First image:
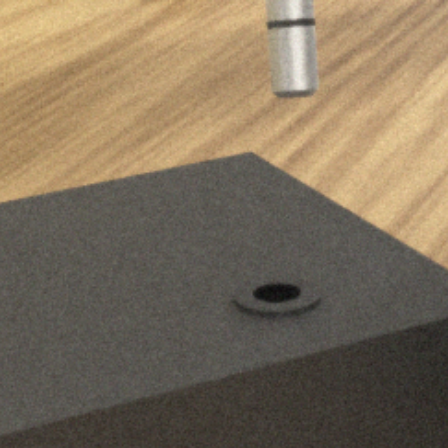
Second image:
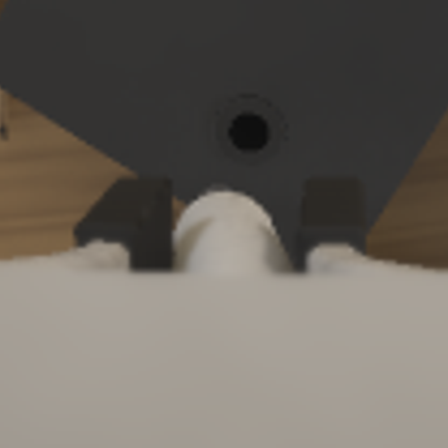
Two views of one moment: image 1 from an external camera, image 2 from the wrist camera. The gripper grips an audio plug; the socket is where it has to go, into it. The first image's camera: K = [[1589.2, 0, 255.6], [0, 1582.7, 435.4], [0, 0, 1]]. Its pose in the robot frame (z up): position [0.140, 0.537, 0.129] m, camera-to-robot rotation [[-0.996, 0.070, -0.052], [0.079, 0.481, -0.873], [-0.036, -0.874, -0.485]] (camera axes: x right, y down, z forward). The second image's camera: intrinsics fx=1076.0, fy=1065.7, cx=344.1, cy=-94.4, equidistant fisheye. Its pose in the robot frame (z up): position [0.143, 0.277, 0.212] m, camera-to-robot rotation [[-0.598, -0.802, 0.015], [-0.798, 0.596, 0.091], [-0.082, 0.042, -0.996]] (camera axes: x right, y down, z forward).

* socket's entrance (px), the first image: (277, 293)
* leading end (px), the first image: (295, 97)
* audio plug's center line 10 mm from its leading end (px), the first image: (290, 20)
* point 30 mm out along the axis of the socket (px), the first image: (270, 87)
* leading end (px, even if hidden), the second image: (218, 206)
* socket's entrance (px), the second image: (249, 132)
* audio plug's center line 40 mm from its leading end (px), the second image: (227, 255)
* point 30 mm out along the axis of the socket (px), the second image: (213, 184)
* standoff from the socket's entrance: 29.1 mm
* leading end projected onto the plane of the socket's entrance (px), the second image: (251, 153)
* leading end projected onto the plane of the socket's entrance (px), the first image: (300, 297)
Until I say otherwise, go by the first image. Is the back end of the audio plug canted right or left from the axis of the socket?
left
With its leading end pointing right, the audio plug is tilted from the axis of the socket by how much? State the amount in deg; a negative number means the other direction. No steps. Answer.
2
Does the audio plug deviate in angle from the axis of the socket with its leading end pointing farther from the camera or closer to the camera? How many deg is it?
closer, 17°
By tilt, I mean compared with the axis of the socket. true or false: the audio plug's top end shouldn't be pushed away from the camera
true
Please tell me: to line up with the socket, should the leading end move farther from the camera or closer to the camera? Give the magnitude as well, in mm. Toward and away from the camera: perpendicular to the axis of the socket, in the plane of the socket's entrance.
farther, 1.6 mm
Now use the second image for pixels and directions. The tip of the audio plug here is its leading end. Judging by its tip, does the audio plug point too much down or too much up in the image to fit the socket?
down
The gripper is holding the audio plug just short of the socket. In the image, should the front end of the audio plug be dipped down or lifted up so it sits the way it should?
up
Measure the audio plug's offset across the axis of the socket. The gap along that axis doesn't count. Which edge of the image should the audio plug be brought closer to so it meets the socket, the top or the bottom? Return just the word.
top
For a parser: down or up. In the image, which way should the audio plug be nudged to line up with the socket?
up
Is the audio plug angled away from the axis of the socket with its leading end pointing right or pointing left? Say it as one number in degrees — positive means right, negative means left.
-13
